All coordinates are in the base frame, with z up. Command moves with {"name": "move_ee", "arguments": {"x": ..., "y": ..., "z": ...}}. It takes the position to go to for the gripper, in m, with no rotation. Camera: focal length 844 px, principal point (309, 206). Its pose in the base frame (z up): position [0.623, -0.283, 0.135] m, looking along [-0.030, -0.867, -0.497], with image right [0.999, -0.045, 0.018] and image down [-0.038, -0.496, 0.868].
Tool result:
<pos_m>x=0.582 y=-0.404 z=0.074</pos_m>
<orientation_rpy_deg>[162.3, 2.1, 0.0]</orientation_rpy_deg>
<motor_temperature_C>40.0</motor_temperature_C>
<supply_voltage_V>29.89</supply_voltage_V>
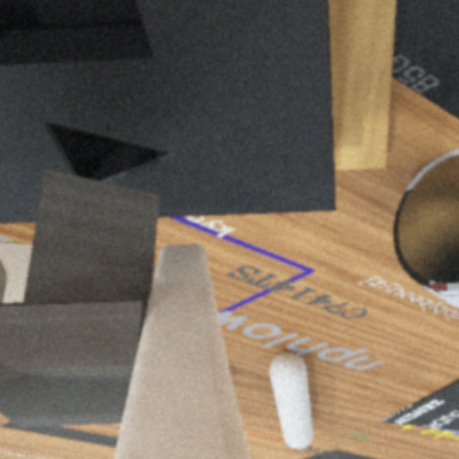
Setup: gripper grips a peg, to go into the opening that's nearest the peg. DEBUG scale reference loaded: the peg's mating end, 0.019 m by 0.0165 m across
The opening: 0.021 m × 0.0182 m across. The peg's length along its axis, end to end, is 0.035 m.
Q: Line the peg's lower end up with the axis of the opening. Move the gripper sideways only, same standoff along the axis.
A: {"name": "move_ee", "arguments": {"x": 0.582, "y": -0.404, "z": 0.074}}
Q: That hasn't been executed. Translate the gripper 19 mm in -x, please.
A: {"name": "move_ee", "arguments": {"x": 0.563, "y": -0.404, "z": 0.074}}
